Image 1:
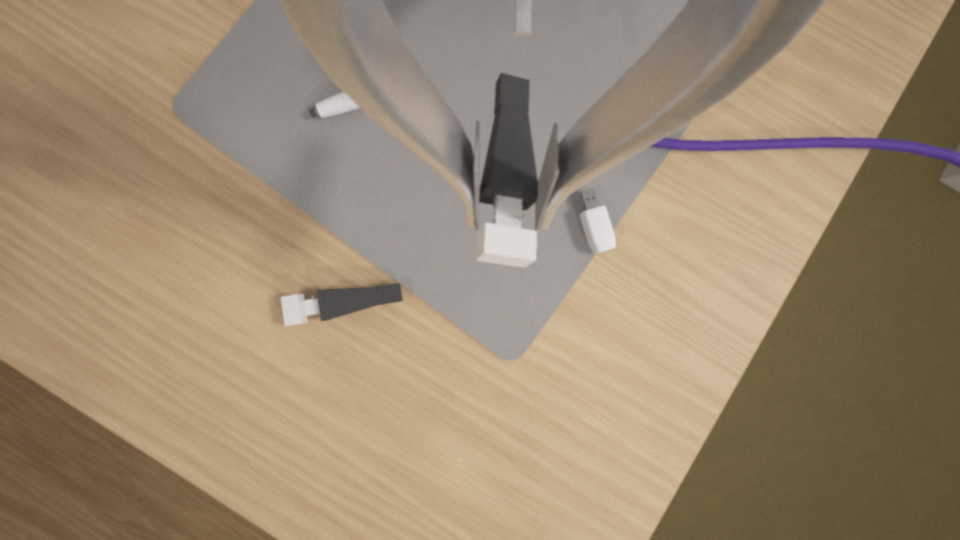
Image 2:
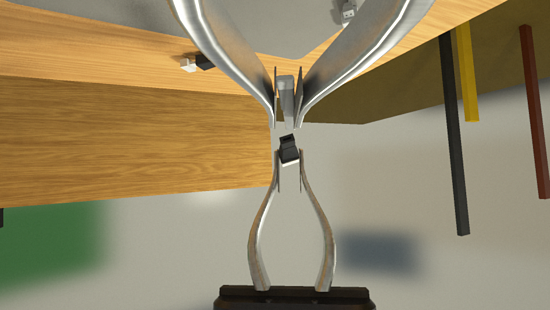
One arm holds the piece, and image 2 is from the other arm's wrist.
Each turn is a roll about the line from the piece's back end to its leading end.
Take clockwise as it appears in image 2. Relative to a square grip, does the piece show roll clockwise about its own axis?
no
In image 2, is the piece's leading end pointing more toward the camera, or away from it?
toward
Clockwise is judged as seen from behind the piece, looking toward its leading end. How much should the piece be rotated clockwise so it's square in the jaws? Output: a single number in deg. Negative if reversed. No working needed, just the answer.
-17
